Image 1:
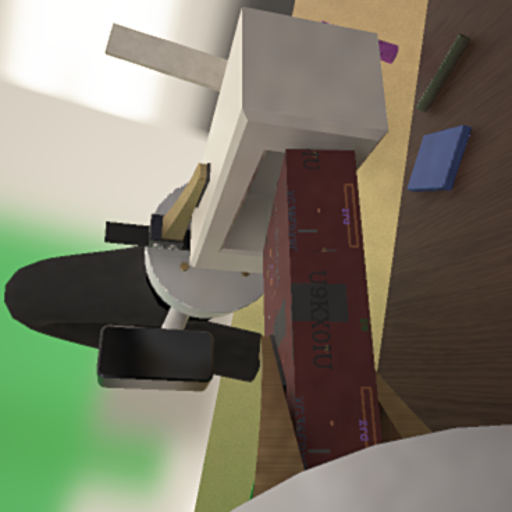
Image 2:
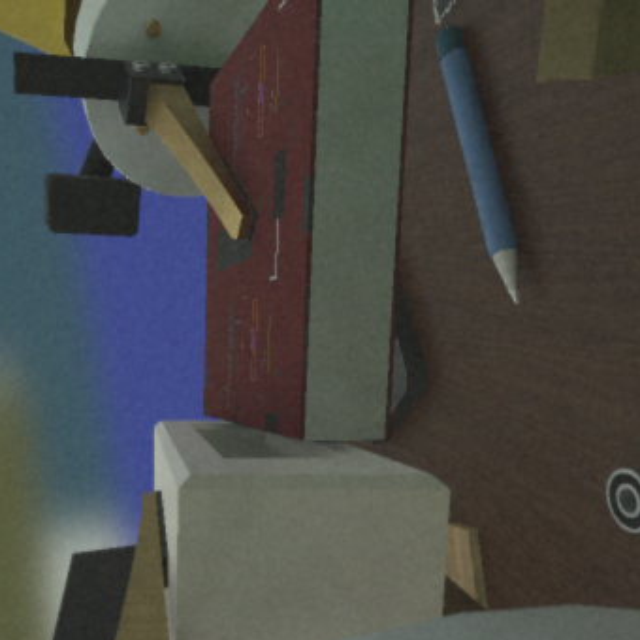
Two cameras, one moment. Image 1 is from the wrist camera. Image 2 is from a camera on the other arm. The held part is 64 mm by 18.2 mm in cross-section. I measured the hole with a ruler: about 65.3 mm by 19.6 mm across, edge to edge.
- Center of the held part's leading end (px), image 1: [300, 209]
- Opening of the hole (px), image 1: [269, 214]
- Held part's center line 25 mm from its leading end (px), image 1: [303, 281]
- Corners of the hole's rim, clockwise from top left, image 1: [267, 153], [335, 162], [270, 256], [222, 251]
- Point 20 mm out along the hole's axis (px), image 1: [270, 269]
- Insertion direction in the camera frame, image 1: [0.01, -0.94, 0.33]
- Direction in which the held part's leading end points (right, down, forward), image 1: [0.00, -0.95, 0.33]
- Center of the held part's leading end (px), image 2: [278, 425]
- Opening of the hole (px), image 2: [251, 437]
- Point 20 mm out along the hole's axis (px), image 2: [254, 346]
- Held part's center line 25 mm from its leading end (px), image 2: [282, 317]
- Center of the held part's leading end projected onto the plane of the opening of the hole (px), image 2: [278, 433]
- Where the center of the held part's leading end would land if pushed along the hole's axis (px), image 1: [299, 204]
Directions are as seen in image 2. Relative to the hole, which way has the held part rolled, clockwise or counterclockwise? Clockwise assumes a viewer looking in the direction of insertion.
Counterclockwise
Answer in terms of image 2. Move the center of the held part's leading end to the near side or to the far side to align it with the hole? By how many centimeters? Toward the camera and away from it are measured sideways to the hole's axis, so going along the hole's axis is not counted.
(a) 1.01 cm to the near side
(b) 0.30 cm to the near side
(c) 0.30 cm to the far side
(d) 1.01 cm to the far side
a
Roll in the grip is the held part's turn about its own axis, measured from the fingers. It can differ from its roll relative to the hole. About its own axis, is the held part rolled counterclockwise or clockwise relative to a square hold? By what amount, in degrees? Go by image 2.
0 deg
